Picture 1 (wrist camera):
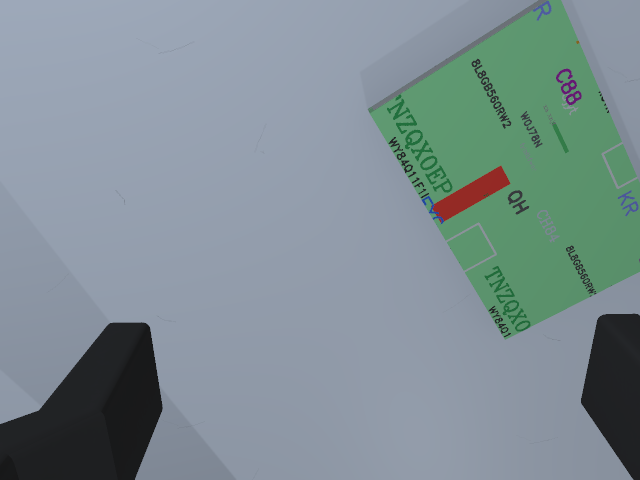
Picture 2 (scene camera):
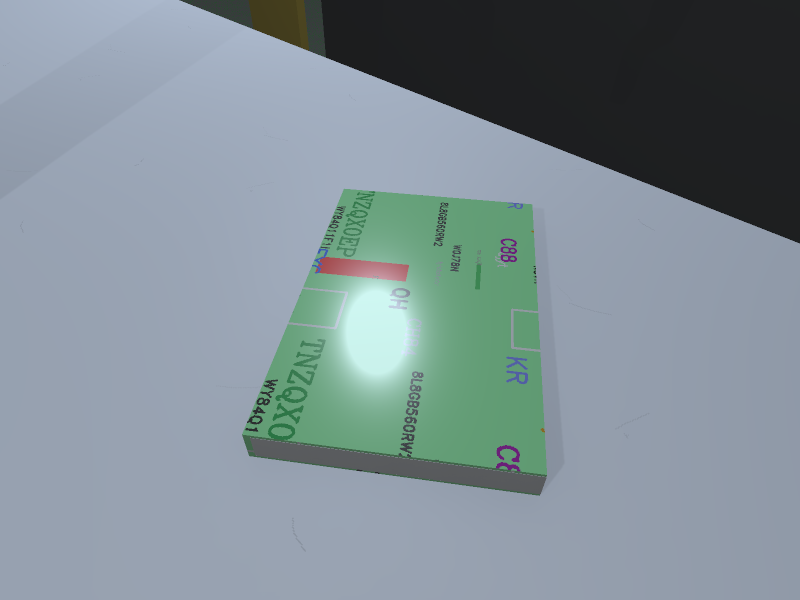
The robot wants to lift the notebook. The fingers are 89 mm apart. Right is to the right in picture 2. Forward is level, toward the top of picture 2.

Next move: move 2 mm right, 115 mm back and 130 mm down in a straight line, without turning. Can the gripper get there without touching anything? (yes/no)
yes
